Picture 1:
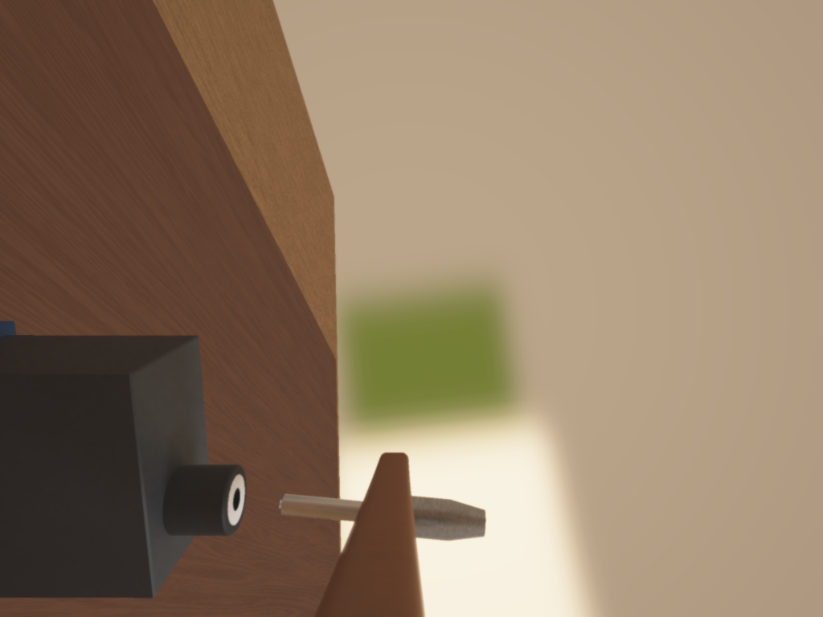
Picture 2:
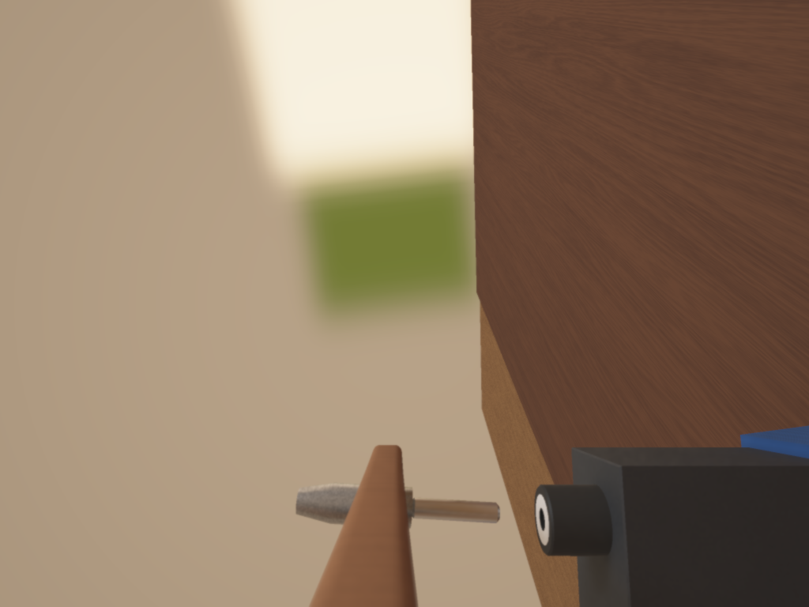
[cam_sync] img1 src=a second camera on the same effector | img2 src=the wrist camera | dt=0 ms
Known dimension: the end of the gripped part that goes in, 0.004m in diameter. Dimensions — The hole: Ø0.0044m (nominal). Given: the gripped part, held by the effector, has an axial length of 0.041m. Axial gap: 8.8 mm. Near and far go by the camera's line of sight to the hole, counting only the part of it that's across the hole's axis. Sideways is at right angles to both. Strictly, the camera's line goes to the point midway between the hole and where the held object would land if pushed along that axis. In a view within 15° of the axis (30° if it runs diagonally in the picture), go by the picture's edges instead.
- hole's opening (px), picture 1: [236, 499]
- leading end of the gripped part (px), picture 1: [281, 503]
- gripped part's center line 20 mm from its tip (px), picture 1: [379, 513]
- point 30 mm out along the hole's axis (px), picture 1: [385, 499]
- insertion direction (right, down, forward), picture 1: [-1.00, 0.00, 0.00]
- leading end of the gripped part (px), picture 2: [498, 512]
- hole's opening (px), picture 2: [542, 519]
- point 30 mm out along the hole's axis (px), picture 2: [395, 519]
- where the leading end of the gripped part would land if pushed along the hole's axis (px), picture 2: [541, 513]
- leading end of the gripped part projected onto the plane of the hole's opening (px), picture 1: [237, 503]
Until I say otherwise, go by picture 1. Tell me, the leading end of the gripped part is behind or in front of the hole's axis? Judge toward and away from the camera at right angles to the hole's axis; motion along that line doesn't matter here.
behind
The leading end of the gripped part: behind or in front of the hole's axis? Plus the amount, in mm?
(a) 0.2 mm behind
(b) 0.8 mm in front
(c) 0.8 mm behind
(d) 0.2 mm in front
c
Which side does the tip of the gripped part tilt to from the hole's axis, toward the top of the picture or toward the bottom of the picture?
up
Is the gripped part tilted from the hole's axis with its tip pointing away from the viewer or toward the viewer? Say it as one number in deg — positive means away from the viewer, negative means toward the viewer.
+1
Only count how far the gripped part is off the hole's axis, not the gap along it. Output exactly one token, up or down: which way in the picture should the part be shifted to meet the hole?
up
